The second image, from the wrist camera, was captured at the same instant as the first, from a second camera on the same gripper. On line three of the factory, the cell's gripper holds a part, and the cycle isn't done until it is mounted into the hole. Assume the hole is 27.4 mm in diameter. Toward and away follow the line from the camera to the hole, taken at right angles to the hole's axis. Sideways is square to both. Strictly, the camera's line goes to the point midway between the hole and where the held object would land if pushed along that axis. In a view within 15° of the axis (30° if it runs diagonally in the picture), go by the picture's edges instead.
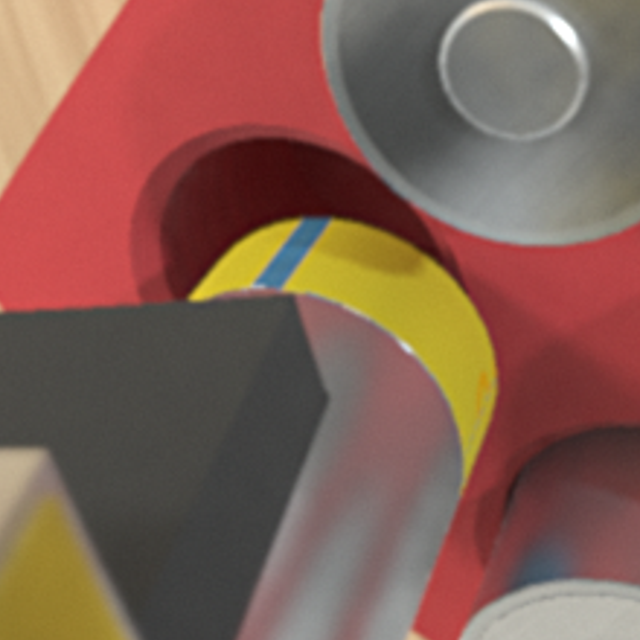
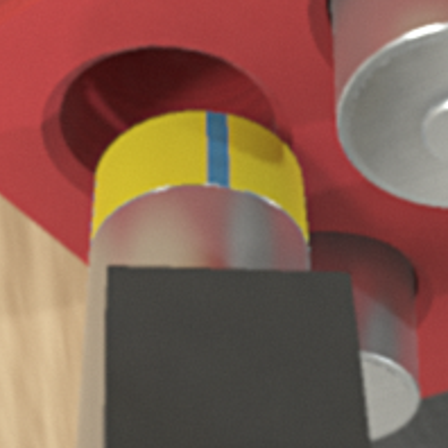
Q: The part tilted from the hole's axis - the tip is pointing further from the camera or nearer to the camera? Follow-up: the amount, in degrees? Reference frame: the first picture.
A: Further, 5°
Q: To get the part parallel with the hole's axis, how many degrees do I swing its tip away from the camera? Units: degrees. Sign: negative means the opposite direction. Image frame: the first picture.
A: -5
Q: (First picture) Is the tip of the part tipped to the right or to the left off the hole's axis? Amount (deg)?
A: 0°
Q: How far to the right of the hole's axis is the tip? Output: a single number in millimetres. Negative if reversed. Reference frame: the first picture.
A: 6.7
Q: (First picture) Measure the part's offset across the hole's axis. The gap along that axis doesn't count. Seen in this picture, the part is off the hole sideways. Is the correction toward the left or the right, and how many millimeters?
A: Toward the left, 6.7 mm
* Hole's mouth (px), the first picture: x=293, y=292
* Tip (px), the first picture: x=344, y=358
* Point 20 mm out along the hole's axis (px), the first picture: x=198, y=428
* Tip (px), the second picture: x=198, y=187
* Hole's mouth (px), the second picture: x=166, y=139
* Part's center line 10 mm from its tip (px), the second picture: x=199, y=246
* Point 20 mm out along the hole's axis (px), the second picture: x=153, y=265
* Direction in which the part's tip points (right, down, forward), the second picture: [0.06, -0.82, 0.57]
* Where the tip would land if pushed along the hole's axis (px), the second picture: x=200, y=168
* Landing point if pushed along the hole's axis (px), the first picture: x=356, y=338
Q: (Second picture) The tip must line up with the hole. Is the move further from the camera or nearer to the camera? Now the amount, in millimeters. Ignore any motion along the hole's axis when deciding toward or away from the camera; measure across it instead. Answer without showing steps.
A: Nearer, 4.9 mm
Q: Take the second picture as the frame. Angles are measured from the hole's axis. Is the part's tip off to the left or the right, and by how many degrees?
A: The left, 3°
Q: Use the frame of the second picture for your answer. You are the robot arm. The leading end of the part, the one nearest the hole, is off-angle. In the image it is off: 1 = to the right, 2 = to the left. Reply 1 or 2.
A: 2
